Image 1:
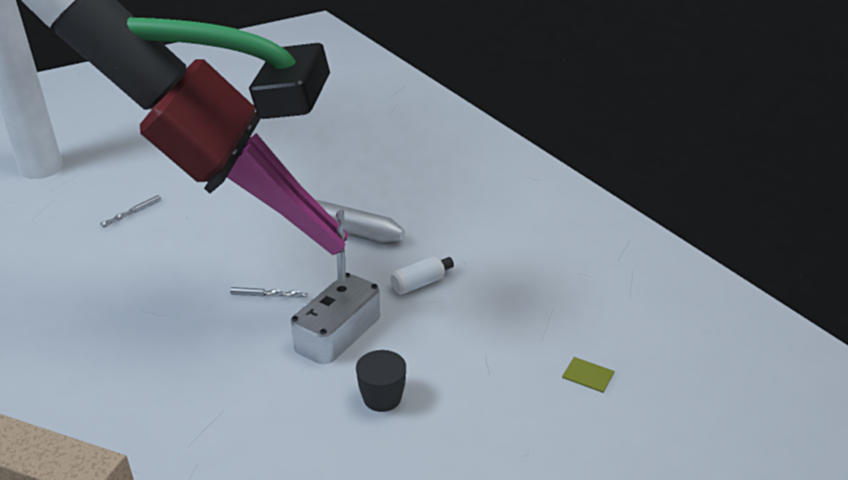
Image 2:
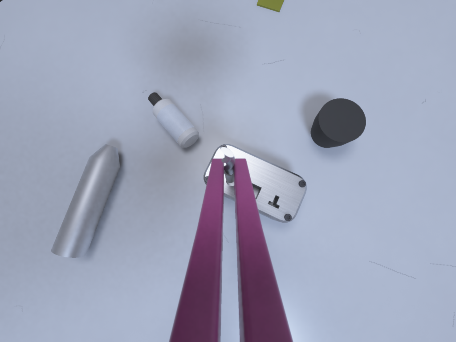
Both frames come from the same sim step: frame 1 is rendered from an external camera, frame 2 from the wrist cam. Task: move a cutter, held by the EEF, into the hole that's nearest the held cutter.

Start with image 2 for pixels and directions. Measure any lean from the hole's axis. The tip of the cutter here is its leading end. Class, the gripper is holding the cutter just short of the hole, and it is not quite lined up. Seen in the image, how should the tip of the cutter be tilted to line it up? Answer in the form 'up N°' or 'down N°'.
up 2°
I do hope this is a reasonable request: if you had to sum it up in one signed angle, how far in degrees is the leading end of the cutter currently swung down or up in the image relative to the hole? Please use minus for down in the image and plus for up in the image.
-2°
